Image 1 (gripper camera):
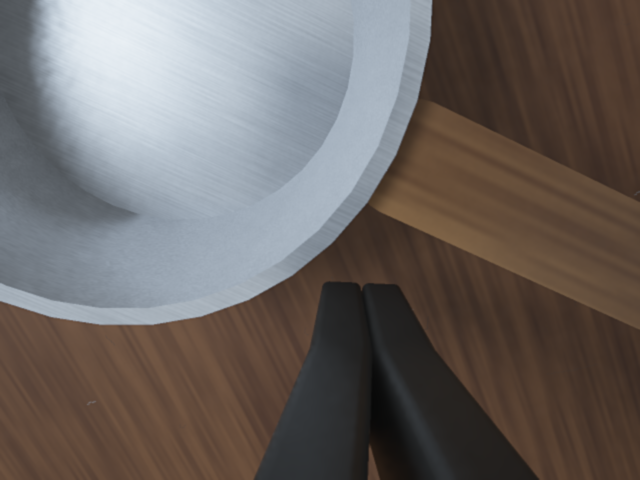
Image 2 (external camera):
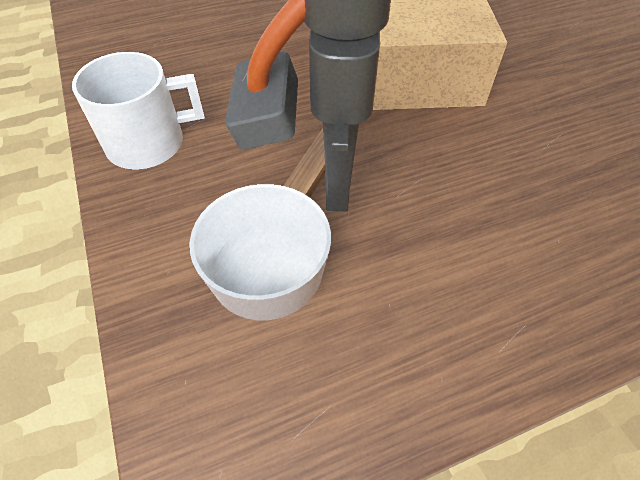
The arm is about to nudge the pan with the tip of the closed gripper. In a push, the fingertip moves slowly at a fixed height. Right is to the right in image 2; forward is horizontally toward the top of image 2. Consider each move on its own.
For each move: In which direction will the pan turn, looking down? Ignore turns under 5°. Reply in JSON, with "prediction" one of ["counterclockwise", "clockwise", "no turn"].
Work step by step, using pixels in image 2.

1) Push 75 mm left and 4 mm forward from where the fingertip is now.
Center of mass: [269, 249]
Path: [337, 203] to [253, 199]
Looking along the push, its line passes 41 mm right of the center of mass.
Pushing on the right turns it counterclockwise.
Answer: {"prediction": "counterclockwise"}

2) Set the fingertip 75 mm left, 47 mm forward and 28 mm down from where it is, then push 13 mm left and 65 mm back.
Center of mass: [269, 249]
Path: [259, 184] to [239, 238]
Looking along the push, its line passes 32 mm right of the center of mass.
Pushing on the right turns it counterclockwise.
Answer: {"prediction": "counterclockwise"}

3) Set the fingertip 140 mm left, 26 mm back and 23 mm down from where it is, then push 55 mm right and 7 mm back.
Center of mass: [269, 249]
Path: [180, 242] to [241, 249]
Looking along the push, its line passes 1 mm left of the center of mass.
That leaves almost no lever to turn it.
Answer: {"prediction": "no turn"}
